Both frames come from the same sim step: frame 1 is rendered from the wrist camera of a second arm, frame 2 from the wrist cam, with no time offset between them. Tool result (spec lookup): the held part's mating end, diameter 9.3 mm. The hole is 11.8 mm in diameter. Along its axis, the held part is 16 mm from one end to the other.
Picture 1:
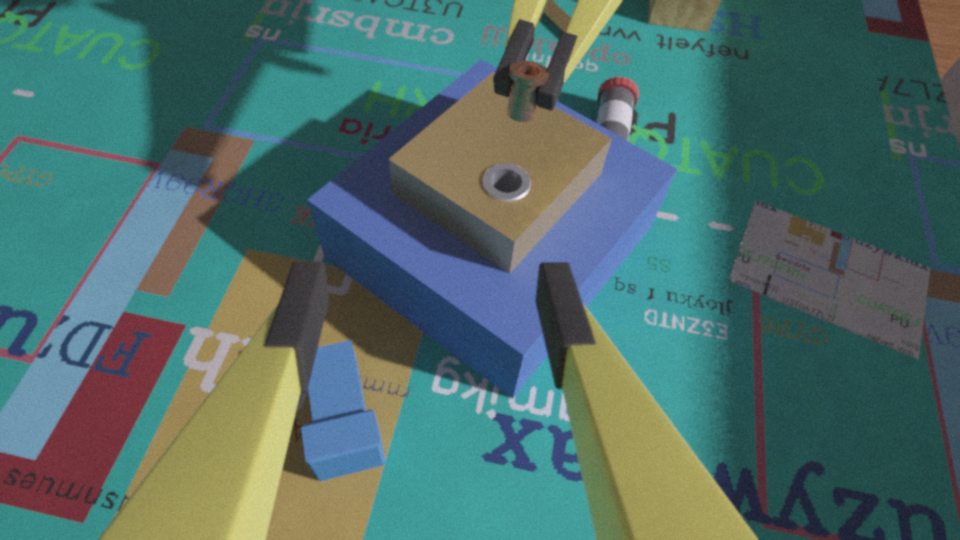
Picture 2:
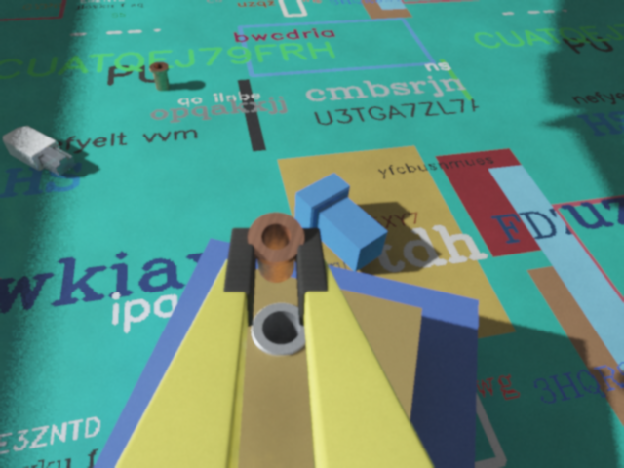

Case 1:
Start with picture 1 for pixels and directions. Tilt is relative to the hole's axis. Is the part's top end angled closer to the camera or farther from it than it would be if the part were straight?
It's angled farther from the camera.
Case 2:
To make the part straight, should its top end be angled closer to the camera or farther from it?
It should be angled closer to the camera.
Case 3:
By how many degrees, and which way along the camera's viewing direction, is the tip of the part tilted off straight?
13° toward the camera
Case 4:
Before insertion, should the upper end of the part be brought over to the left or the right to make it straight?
left
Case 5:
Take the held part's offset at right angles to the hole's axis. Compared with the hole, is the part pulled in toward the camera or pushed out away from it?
Pushed out
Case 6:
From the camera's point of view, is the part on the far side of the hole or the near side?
The far side
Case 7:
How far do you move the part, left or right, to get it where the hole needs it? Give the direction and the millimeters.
1.8 mm left
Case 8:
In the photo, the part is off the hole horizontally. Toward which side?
The right side
